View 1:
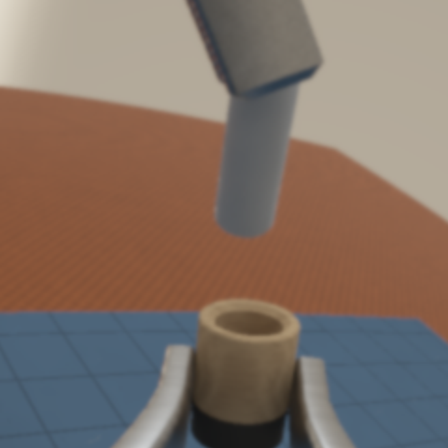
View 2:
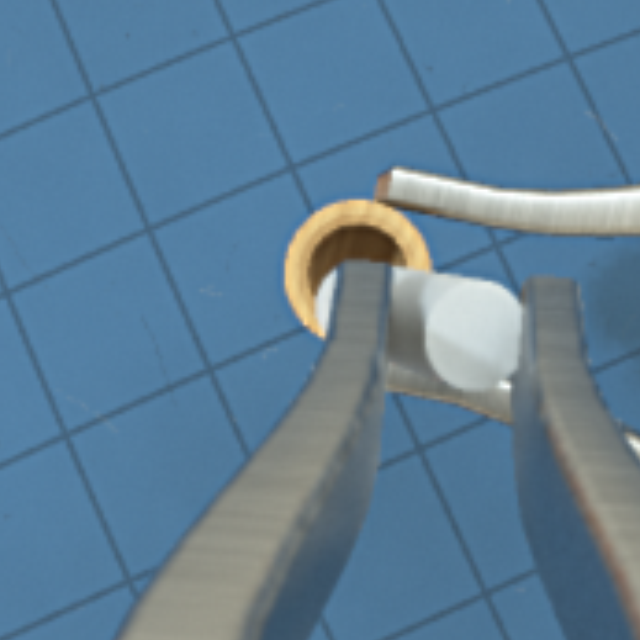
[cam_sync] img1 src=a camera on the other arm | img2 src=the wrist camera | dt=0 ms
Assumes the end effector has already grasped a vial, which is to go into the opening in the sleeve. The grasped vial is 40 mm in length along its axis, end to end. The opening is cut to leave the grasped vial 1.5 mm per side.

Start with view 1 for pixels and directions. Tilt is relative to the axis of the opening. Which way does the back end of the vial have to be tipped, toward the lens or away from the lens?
Away from the lens
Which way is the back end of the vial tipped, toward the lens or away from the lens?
Toward the lens
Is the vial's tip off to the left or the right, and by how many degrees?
The left, 2°
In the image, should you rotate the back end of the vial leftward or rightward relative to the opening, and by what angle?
Leftward, 2°
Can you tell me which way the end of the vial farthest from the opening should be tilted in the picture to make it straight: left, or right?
Left
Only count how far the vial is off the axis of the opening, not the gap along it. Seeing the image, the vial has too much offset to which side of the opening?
The left
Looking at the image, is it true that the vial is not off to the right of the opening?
Yes
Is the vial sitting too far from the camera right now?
No
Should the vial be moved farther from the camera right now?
Yes
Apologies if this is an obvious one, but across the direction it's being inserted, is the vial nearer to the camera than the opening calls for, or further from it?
nearer
